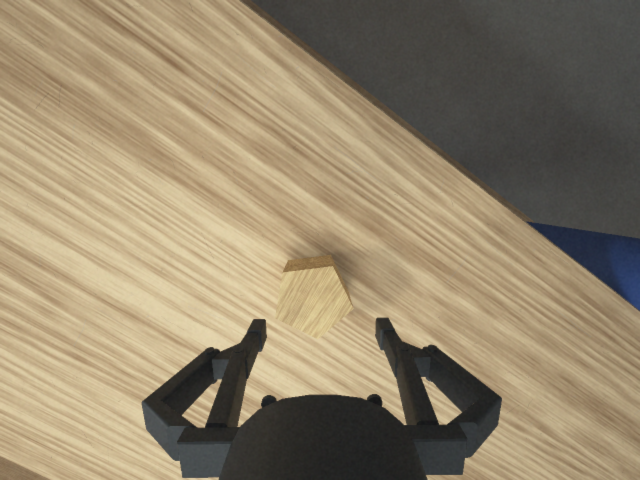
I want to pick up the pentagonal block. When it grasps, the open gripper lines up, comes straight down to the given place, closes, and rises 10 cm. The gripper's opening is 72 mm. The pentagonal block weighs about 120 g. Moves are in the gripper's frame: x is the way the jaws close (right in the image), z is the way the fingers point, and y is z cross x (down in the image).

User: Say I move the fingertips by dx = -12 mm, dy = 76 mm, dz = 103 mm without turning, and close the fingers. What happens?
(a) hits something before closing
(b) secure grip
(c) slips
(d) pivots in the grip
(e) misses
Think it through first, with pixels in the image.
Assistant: Open fingertips: (278, 339) and (341, 338)
Their height above the table: 27 mm
Way in: clear.
Between the pads: nothing. They close 6 mm to the side of it.
Answer: e

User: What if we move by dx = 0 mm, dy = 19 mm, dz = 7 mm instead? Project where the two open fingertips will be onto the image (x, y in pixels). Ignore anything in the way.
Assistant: (270, 347) and (372, 346)

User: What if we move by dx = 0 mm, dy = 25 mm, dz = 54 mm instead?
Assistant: (280, 320) and (361, 319)

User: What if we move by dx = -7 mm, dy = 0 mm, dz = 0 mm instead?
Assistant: (256, 328) and (365, 327)

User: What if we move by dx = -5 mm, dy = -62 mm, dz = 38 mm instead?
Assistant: (265, 228) and (359, 226)
